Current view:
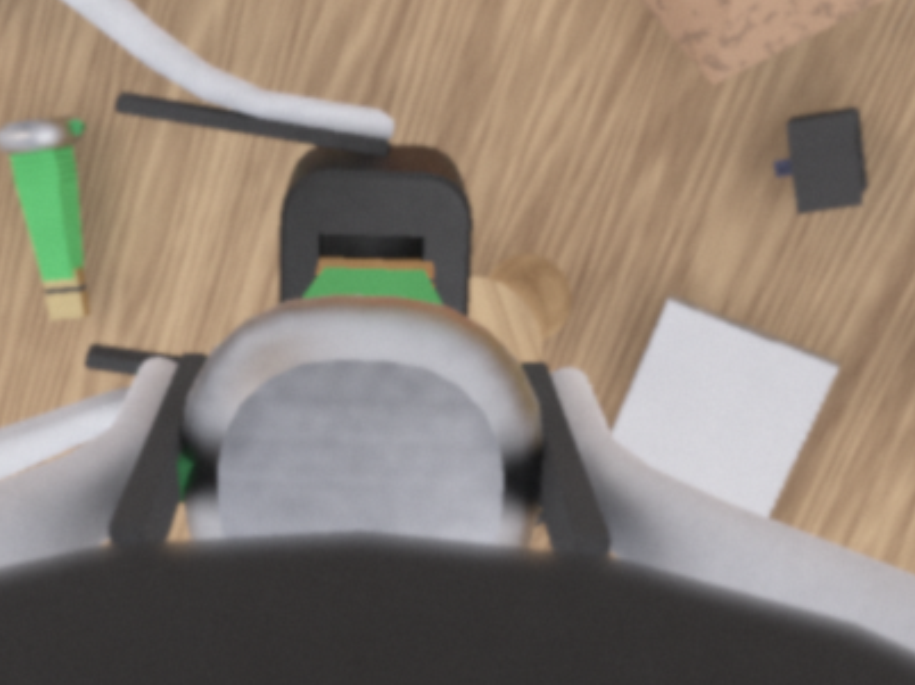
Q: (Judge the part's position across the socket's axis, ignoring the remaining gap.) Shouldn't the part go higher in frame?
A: No

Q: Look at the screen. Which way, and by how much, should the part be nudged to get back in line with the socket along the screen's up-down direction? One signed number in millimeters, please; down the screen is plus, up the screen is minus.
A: +3.9 mm
